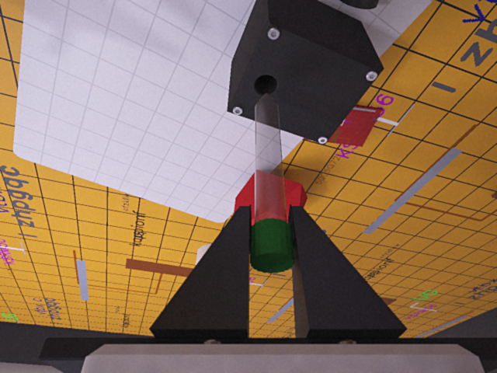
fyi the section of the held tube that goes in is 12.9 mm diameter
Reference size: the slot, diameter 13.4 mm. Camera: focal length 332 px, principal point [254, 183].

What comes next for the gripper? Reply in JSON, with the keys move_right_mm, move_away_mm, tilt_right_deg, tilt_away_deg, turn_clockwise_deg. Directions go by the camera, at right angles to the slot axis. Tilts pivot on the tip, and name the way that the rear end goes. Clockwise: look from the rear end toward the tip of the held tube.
{"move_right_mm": 0.0, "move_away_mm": 0.0, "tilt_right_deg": 0, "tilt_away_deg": 0, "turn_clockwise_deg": 0}
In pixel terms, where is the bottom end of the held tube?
[266, 95]
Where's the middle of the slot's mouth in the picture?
[266, 85]
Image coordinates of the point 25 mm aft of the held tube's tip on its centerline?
[267, 123]
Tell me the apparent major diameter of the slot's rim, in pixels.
23 px
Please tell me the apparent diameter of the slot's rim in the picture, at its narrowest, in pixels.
20 px
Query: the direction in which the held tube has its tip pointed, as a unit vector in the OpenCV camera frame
[0.00, -0.75, 0.66]
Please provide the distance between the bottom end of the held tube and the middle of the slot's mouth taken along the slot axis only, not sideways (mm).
10 mm
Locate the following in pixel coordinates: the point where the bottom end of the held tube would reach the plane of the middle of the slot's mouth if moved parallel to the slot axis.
[265, 85]
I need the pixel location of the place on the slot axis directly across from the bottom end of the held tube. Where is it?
[266, 95]
